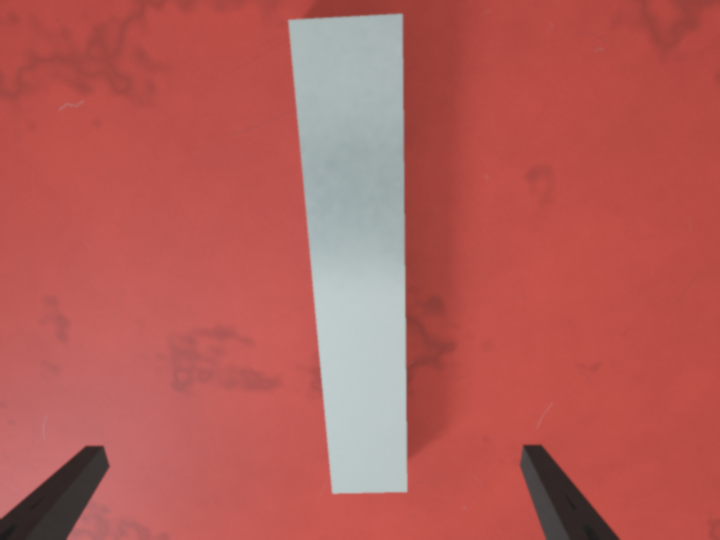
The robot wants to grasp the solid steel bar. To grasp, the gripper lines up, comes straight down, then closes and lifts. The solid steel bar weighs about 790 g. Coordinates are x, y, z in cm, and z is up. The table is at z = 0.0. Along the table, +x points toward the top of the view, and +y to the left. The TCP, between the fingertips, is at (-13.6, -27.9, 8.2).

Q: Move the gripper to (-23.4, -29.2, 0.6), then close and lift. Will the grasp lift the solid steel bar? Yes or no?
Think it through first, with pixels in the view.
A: Open fingertips: (260, 494) and (470, 494)
Their height above the table: 0.6 cm
Way in: clear.
Between the pads: nothing. They close 0.9 cm to the side of it.
Answer: No

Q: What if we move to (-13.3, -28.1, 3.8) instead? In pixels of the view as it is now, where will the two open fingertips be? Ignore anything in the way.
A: (182, 346) and (485, 344)

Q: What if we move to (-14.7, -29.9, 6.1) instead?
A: (221, 430) and (563, 429)

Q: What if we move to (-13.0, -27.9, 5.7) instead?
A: (148, 374) and (496, 373)

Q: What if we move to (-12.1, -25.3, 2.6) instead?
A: (108, 298) and (396, 295)

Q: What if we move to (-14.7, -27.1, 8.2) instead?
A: (83, 489) and (482, 489)

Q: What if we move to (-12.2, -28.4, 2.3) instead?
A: (202, 295) and (487, 293)
